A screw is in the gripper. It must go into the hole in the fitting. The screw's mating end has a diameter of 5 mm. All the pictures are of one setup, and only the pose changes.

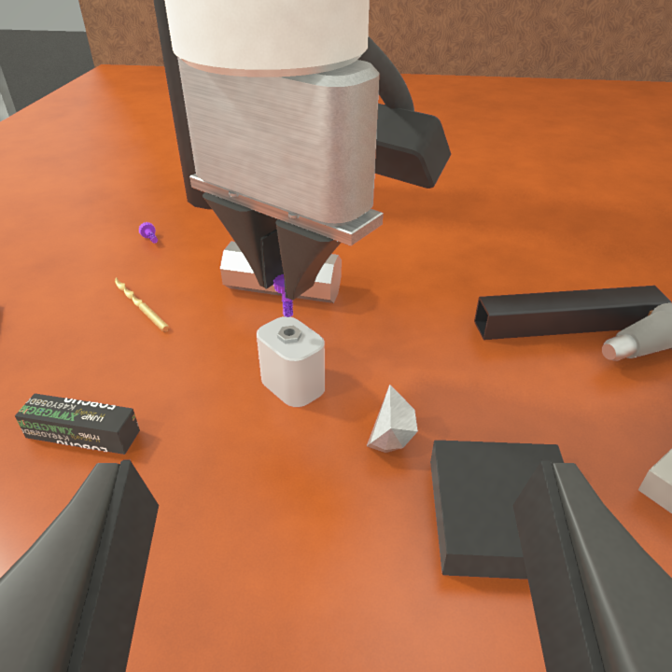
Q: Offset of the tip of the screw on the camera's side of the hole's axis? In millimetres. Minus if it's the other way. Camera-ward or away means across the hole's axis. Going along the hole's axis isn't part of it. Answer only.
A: 0.0

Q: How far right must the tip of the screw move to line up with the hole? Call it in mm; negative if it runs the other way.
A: 0.0
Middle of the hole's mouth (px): (289, 332)
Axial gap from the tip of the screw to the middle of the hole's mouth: 11.3 mm

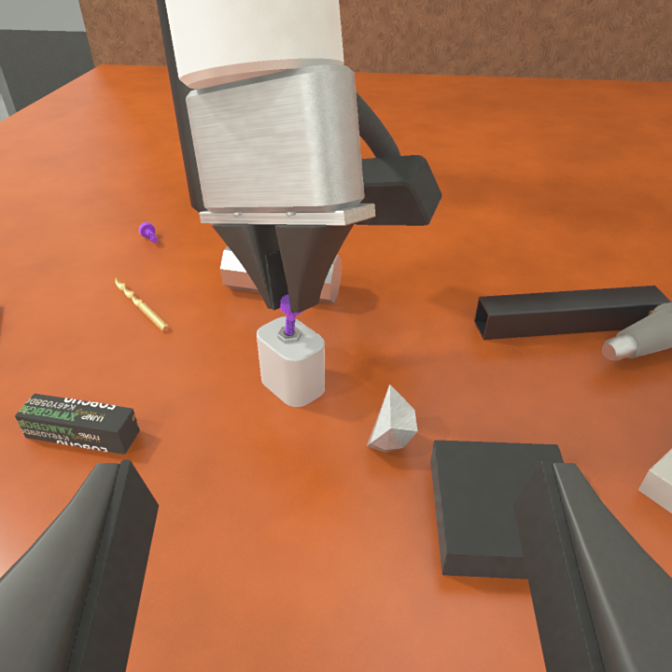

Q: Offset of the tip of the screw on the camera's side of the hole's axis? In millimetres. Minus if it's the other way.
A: 0.0

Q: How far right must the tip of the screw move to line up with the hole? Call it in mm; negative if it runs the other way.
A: 0.0
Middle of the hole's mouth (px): (289, 332)
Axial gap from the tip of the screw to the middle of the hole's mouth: 0.5 mm

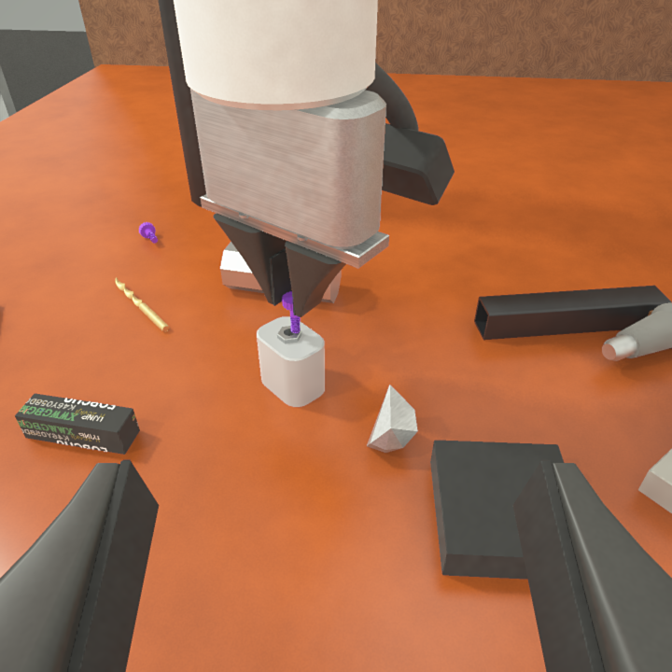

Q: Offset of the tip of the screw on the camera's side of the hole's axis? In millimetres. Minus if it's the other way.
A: 0.0

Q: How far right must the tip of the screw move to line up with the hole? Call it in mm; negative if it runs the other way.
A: -3.3
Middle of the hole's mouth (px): (289, 332)
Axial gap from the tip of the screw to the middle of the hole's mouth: 0.8 mm

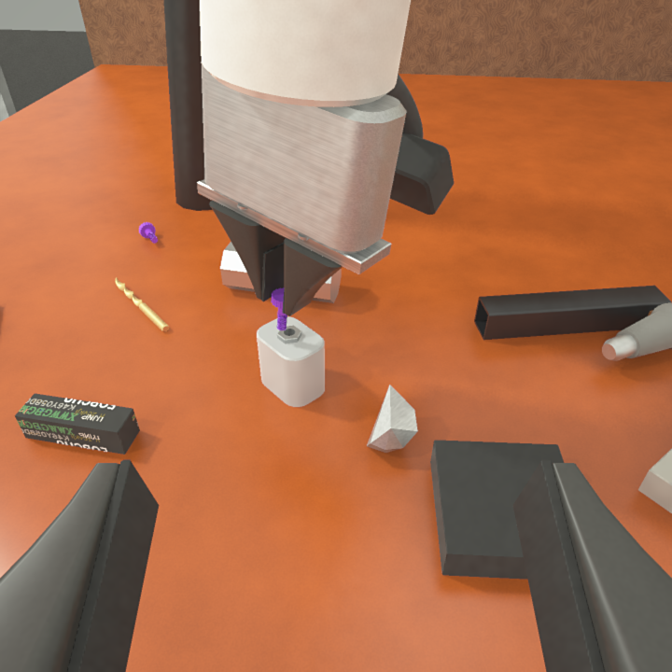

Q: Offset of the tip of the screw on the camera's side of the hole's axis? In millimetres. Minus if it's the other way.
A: +3.5

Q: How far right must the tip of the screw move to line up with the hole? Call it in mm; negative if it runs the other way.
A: +3.8
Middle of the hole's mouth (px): (289, 332)
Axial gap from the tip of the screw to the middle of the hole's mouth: 5.8 mm
